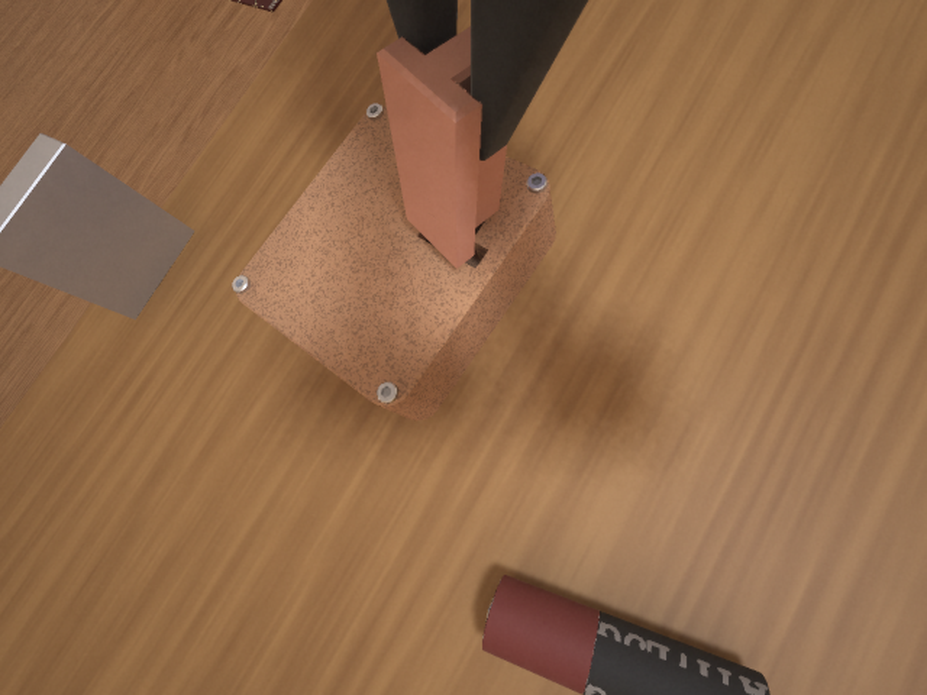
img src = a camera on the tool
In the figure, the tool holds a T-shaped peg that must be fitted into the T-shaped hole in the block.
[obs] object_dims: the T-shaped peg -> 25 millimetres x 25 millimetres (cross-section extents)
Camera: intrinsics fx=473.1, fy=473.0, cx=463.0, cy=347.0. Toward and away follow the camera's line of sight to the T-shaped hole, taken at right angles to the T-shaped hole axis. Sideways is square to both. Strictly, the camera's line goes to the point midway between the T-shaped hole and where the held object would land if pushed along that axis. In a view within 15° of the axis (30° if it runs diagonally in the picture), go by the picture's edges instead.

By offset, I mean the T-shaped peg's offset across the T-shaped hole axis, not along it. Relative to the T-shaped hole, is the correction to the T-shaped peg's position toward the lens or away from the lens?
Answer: Away from the lens

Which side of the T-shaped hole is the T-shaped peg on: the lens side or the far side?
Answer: the lens side

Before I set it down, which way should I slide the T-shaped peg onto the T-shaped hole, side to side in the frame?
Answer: Right

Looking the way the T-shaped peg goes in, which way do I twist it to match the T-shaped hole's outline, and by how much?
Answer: Counterclockwise, 11.9°

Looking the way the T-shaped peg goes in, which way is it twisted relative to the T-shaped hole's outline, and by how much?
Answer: Clockwise, 11.9°

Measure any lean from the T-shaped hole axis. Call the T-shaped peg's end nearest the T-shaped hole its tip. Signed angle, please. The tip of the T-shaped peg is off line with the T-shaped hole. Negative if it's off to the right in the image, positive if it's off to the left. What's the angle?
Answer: 14.4°

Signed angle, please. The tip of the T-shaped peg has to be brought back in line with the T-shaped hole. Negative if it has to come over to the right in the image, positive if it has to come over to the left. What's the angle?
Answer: -14.4°

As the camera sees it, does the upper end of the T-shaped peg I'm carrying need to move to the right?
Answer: No
